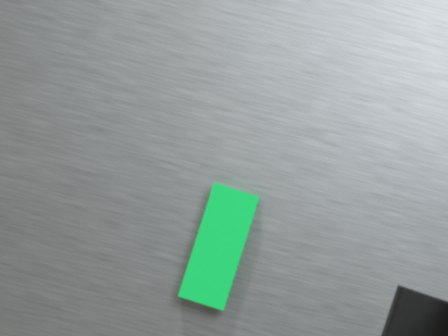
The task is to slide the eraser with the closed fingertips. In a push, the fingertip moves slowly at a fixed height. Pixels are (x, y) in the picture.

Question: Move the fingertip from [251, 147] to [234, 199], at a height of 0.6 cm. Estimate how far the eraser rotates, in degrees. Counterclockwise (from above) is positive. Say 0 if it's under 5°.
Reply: 0
